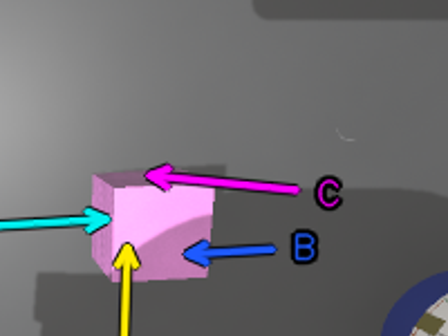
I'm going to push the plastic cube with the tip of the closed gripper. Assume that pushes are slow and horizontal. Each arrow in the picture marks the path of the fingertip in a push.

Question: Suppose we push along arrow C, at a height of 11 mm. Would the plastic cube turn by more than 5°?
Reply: Yes
